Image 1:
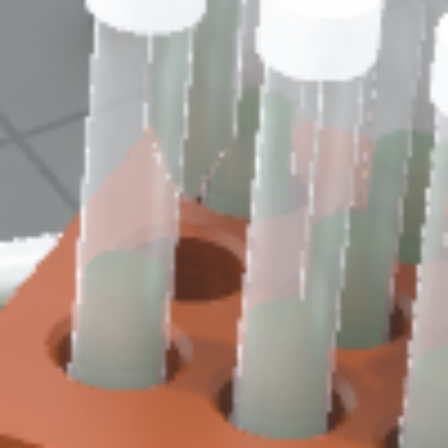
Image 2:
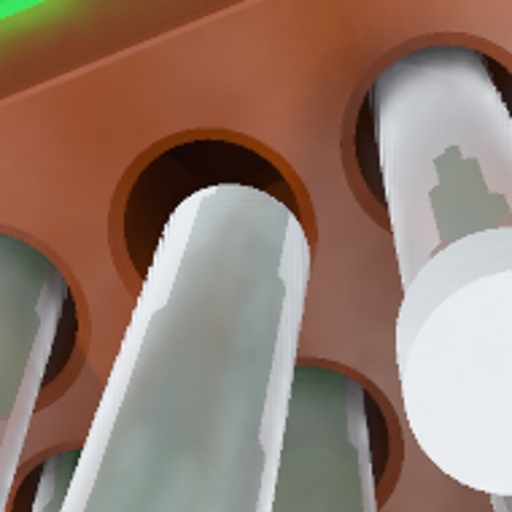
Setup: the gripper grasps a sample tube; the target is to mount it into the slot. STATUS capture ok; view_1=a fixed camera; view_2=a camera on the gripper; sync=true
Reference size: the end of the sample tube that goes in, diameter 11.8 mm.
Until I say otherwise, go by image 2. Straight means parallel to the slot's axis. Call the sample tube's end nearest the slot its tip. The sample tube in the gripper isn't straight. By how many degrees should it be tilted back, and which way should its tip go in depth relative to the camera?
2.3°, tip away from the camera
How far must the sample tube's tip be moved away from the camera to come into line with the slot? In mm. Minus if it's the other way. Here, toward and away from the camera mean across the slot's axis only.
3.9
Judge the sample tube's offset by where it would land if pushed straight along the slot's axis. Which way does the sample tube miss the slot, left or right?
right
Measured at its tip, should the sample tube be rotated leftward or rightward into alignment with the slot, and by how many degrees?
Leftward, 3.7°
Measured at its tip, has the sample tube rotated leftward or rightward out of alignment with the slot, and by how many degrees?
Rightward, 3.7°
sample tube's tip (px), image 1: (185, 194)
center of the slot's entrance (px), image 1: (185, 261)
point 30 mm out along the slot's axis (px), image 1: (203, 61)
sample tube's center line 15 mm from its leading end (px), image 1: (191, 99)
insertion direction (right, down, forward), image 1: [-0.08, 0.82, 0.56]
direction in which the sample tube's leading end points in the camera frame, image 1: [-0.06, 0.78, 0.62]
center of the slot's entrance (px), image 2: (213, 234)
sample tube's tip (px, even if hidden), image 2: (245, 217)
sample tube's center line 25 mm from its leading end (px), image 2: (217, 325)
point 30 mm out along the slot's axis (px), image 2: (202, 351)
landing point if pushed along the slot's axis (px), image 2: (246, 193)
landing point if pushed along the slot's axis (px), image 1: (181, 241)
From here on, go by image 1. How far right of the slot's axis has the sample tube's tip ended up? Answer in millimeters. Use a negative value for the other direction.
-0.7
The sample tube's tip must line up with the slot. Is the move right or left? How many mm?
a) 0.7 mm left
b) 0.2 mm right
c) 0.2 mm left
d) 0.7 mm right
d
